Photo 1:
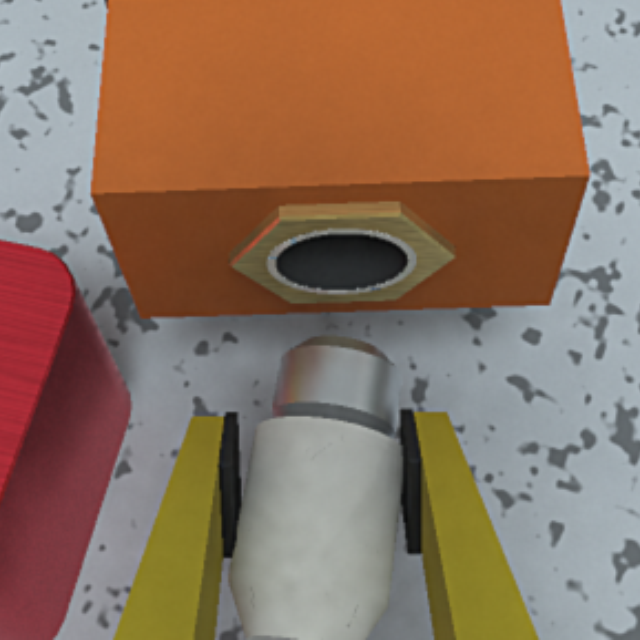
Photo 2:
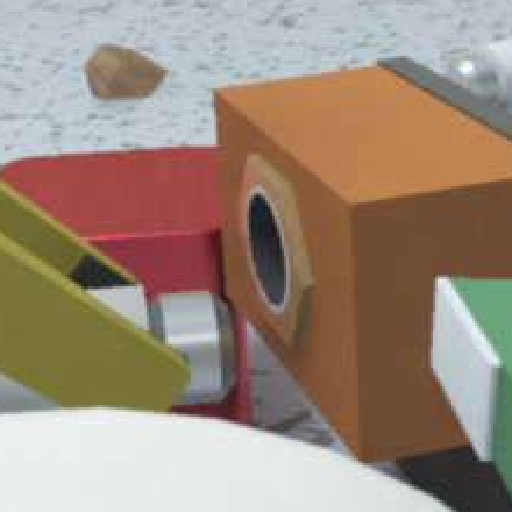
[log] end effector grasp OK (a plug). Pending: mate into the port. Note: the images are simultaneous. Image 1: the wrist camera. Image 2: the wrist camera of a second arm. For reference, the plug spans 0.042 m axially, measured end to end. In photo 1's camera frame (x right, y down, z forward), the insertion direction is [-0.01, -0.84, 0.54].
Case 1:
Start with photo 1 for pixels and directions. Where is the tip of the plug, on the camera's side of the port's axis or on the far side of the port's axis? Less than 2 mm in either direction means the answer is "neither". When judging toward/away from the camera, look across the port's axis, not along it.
Far side

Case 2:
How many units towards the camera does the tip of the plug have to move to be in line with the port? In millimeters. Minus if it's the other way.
+15.9

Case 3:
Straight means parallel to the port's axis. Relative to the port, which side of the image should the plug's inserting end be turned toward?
Left

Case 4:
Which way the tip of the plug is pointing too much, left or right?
It points too much to the right.

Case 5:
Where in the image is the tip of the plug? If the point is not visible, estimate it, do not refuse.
(343, 353)

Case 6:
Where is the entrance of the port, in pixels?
(341, 263)

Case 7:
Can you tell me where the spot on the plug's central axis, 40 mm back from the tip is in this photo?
(301, 634)

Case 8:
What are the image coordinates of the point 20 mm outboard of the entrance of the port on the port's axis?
(346, 398)

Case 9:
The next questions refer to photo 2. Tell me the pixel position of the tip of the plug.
(229, 343)

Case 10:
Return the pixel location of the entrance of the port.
(266, 249)

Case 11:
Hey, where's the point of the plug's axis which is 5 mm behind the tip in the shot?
(200, 346)

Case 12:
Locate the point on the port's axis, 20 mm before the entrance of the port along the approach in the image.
(151, 269)

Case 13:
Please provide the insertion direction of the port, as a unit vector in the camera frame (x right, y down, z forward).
[0.97, -0.13, 0.19]

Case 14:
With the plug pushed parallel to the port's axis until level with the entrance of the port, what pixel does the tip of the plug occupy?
(271, 335)

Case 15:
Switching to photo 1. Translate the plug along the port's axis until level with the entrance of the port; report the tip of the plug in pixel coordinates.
(341, 307)

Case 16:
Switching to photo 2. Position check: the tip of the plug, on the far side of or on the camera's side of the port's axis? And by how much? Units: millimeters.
Far side, 7.2 mm

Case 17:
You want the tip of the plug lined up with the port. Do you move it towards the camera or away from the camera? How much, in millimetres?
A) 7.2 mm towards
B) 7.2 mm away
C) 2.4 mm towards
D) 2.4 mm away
A

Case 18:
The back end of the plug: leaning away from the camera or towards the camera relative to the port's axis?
Away

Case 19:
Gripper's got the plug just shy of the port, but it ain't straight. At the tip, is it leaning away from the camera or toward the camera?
Toward
